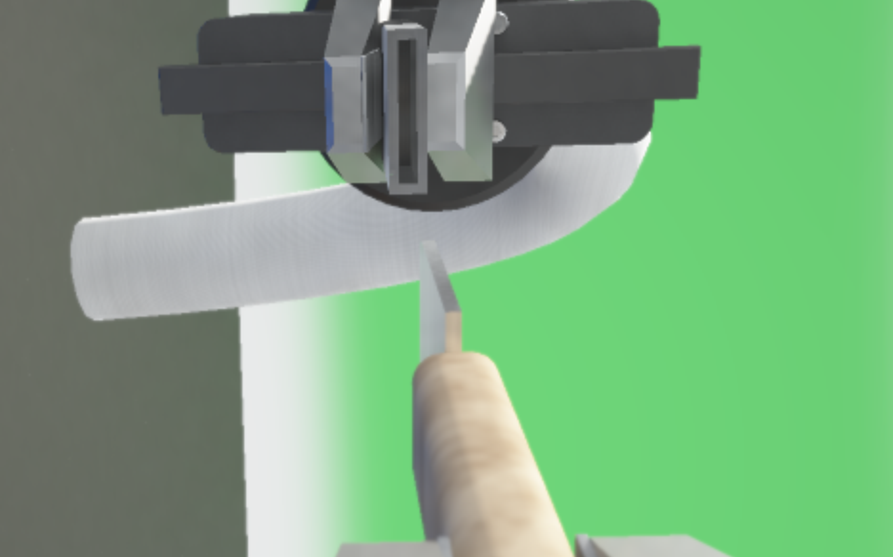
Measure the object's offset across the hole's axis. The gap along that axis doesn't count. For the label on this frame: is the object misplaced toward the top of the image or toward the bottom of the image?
Bottom

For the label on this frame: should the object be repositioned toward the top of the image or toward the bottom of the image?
Top

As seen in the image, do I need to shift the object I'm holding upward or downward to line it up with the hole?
upward

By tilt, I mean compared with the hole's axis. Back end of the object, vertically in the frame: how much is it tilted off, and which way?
2.3°, down

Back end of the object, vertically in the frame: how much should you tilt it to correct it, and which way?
2.3°, up
